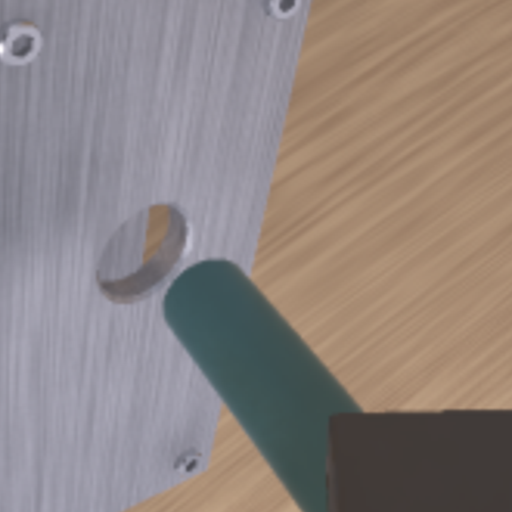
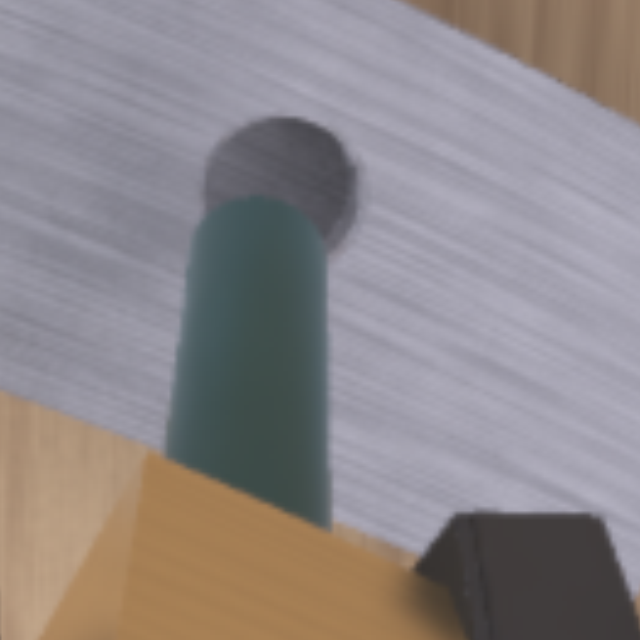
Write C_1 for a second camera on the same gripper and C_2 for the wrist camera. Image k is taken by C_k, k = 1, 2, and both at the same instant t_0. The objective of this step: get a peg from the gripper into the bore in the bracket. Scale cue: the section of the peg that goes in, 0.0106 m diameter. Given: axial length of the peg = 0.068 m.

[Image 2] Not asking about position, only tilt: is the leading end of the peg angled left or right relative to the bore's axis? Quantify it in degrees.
Right, 10 deg
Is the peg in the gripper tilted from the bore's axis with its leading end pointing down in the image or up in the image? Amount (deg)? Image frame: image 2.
Up, 12 deg
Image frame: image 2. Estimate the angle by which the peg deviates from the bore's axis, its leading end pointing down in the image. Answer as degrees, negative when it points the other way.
-12
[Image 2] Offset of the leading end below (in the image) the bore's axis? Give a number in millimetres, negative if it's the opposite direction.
1.5
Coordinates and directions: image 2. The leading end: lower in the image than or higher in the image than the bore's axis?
Lower
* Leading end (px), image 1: (205, 298)
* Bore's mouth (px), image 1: (146, 254)
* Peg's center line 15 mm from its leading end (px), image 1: (265, 374)
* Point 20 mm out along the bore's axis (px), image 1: (248, 344)
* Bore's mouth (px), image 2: (284, 196)
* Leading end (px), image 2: (257, 258)
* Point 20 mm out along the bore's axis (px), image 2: (336, 264)
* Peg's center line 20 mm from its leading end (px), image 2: (250, 396)
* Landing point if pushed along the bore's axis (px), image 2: (226, 209)
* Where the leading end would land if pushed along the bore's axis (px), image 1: (130, 233)
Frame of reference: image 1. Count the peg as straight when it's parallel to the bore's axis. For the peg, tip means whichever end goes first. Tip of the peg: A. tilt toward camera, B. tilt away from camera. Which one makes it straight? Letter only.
A
